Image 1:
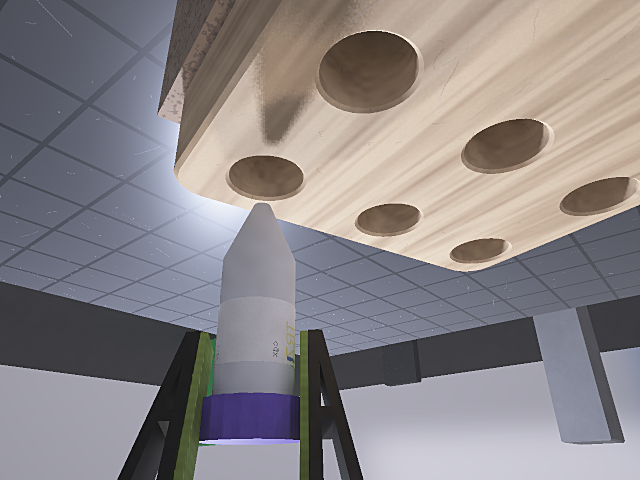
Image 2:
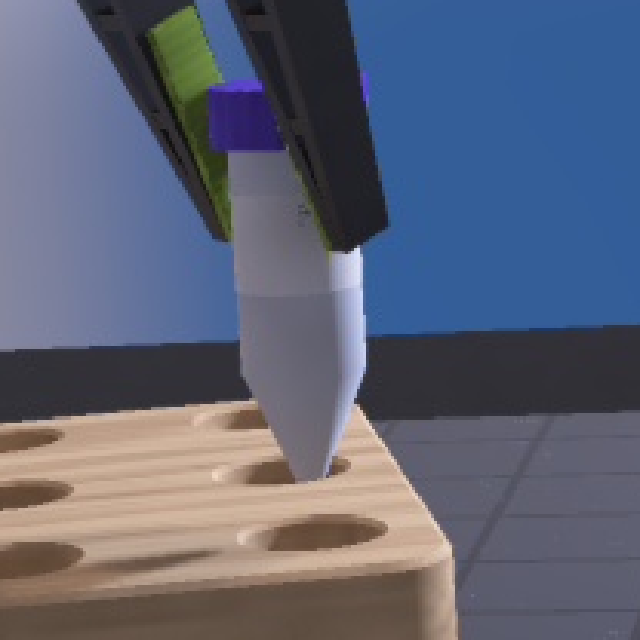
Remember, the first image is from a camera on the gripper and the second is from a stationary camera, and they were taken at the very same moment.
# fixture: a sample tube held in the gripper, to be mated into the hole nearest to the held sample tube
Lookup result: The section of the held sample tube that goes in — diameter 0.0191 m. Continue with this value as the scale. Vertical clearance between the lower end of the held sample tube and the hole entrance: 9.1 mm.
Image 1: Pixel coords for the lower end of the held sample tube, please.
(262, 206)
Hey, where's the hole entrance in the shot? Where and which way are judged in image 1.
(266, 179)
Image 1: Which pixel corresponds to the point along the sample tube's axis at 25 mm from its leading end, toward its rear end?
(258, 290)
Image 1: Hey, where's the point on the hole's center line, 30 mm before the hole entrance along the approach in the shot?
(262, 275)
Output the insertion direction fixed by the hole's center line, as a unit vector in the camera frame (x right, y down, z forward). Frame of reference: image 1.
[-0.02, -0.89, 0.45]
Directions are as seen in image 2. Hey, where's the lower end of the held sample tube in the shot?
(310, 476)
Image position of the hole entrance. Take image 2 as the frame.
(312, 532)
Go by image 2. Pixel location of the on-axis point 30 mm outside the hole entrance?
(298, 343)
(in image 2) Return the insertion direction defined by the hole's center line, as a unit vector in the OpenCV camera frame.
[0.10, 0.96, 0.25]
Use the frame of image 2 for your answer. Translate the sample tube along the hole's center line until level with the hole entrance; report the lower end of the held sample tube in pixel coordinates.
(314, 533)
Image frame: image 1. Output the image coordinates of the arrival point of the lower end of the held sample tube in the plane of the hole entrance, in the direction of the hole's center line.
(263, 179)
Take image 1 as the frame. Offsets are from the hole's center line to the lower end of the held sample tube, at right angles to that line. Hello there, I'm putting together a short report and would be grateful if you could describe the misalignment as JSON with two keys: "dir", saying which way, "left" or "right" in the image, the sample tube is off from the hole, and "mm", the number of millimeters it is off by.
{"dir": "left", "mm": 0.9}
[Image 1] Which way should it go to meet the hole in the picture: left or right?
Right
